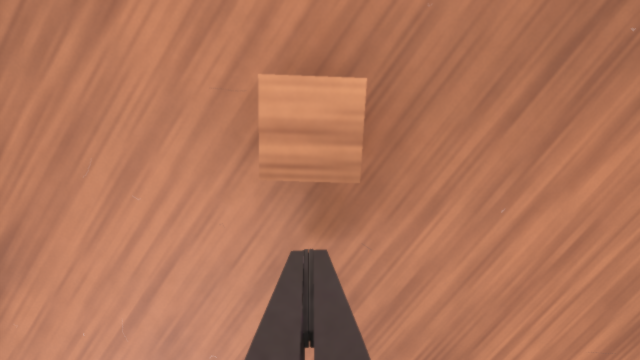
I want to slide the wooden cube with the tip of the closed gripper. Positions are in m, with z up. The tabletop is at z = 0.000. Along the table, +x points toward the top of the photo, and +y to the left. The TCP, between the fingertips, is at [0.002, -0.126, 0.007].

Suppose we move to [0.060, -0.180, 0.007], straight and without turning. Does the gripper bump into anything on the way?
No

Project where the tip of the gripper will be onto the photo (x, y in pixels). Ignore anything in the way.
[516, 49]
